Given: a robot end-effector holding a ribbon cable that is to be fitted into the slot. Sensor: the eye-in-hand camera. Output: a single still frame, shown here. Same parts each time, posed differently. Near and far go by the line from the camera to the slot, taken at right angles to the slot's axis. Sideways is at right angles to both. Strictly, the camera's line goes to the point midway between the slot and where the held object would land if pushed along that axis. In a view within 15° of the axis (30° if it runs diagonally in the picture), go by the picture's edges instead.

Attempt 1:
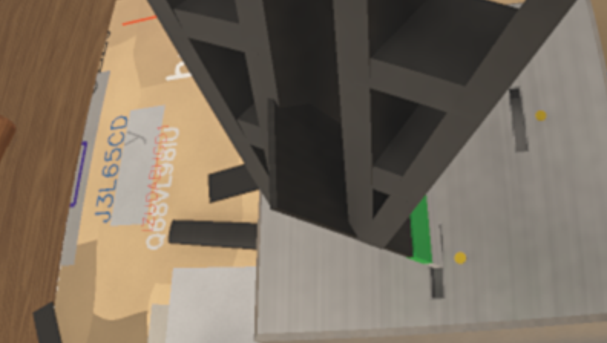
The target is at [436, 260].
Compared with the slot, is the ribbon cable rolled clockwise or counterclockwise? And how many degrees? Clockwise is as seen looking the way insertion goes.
counterclockwise, 1.3°

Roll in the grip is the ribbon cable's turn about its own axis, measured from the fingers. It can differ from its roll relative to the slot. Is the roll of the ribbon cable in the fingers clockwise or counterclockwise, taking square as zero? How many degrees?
counterclockwise, 28.4°

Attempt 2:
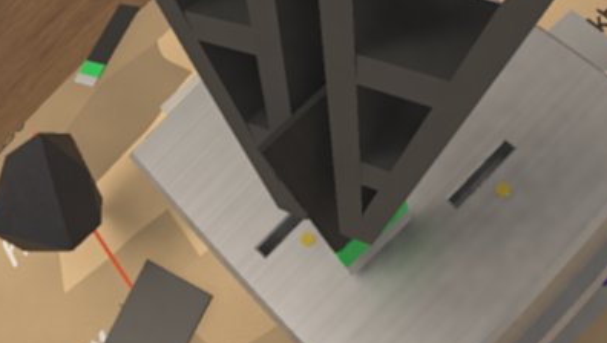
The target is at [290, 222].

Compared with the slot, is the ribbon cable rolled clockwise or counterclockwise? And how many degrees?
clockwise, 0.5°

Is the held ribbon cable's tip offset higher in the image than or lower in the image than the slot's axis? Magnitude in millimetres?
lower, 4.5 mm

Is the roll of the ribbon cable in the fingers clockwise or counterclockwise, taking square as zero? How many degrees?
clockwise, 21.3°

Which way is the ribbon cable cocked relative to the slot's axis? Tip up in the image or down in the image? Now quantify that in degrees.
down, 1.8°

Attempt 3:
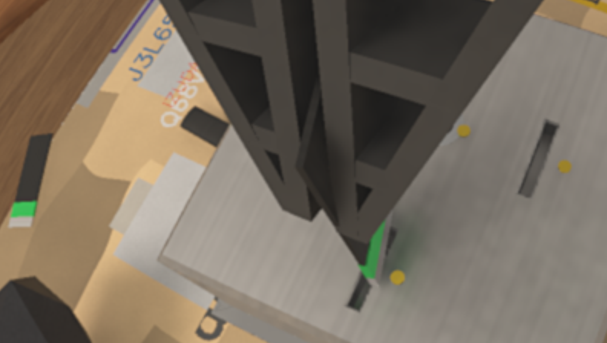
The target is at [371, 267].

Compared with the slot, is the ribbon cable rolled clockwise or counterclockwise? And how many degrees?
counterclockwise, 14.5°

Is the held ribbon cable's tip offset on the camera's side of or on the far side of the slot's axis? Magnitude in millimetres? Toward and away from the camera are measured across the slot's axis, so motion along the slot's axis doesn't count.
far side, 2.1 mm

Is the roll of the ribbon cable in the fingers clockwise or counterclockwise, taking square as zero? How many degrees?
counterclockwise, 14.5°

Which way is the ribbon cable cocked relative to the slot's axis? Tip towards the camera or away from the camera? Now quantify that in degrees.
0.0°

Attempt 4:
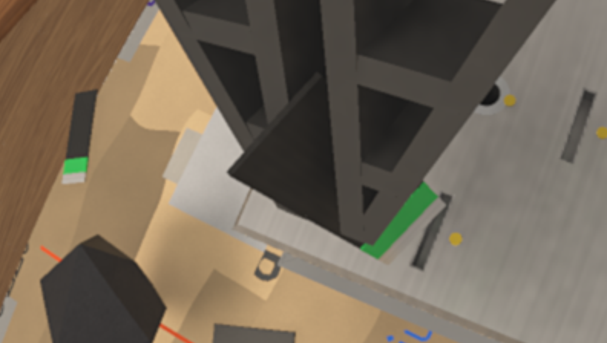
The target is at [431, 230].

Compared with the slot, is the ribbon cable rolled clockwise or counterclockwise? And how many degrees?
clockwise, 23.0°

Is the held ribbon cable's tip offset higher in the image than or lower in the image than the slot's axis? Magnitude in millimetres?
lower, 2.4 mm

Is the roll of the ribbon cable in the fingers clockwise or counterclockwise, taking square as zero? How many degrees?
clockwise, 23.0°

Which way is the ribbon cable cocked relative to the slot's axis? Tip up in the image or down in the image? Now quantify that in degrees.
down, 3.7°

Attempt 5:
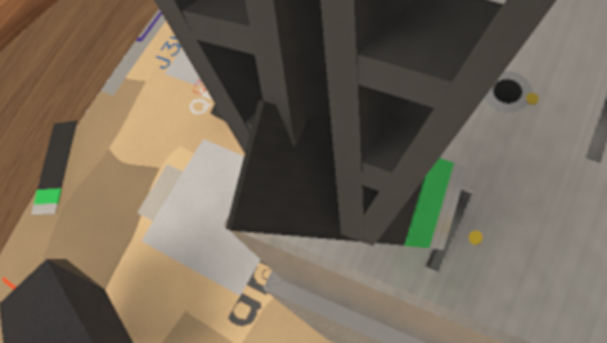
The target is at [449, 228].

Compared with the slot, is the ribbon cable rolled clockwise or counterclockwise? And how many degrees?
0.0°

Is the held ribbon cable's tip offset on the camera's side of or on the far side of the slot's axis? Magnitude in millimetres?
far side, 1.5 mm

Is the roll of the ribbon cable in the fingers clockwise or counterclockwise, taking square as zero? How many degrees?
counterclockwise, 3.7°

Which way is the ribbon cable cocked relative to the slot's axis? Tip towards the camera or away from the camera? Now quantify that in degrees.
away, 12.4°

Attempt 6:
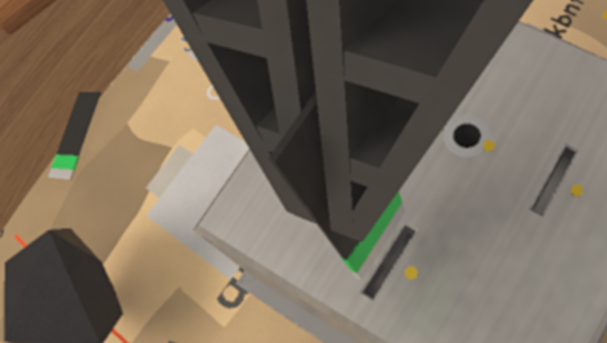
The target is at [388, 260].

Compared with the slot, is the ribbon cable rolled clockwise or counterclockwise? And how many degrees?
0.0°

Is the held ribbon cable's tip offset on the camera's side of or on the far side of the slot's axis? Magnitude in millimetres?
0.0 mm

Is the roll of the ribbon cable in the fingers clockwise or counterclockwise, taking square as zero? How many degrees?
clockwise, 7.5°

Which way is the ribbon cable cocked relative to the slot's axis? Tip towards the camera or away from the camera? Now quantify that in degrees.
away, 0.1°

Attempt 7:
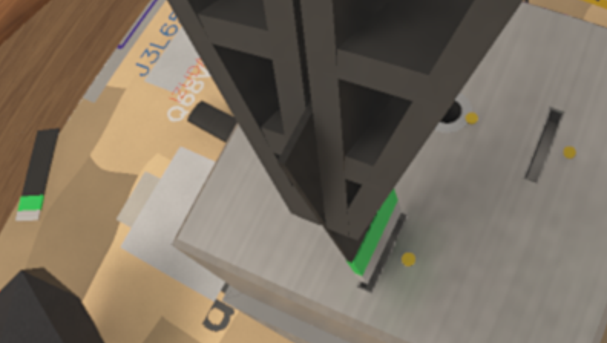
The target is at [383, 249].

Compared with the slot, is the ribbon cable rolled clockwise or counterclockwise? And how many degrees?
0.0°

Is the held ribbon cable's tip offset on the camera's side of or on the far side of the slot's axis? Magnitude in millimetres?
0.0 mm

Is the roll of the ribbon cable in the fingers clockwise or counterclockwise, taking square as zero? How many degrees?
0.0°

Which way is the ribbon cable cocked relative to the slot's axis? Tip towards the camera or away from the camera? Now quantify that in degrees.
0.0°

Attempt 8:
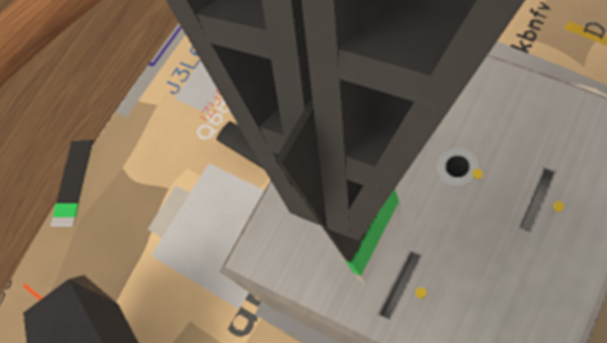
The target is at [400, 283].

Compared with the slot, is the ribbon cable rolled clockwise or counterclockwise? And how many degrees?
0.0°

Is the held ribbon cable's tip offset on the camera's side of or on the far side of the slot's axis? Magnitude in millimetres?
camera's side, 0.1 mm

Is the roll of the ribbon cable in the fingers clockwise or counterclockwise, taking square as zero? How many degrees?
clockwise, 1.8°

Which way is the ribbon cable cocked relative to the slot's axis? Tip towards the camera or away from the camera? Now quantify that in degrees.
towards, 0.1°
